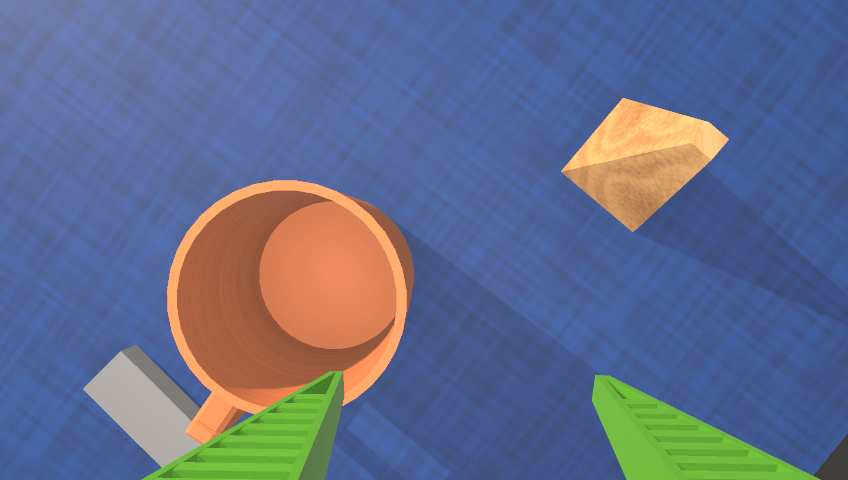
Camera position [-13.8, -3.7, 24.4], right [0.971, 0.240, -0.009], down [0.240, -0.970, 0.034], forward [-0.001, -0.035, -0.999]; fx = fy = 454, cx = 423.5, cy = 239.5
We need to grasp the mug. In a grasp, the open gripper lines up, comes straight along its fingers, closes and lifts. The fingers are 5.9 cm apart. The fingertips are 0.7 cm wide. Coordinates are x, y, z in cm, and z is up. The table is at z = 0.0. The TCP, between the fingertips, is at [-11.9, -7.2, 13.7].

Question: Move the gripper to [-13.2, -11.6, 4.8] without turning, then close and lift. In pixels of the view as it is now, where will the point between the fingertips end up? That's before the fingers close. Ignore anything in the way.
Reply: [398, 402]

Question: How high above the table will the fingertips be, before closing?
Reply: 4.8 cm

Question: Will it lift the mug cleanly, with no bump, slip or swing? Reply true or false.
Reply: false

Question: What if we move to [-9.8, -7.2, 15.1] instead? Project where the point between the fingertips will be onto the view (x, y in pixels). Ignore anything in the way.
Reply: [576, 433]

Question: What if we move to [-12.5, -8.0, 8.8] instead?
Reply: [433, 352]
